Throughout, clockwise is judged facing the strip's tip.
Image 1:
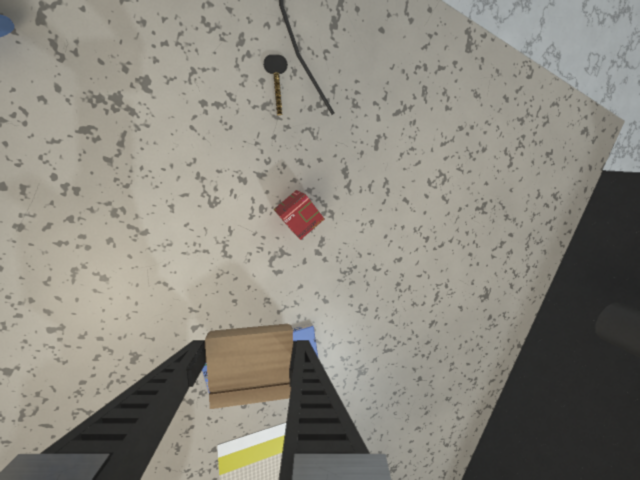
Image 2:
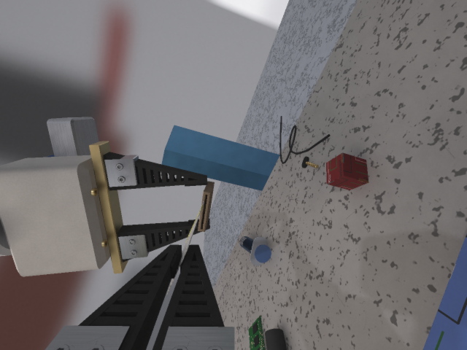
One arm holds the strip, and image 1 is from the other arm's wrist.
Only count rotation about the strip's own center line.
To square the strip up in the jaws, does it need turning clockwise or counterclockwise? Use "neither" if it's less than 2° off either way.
clockwise
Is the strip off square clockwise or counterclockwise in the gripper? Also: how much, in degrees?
counterclockwise, 24°
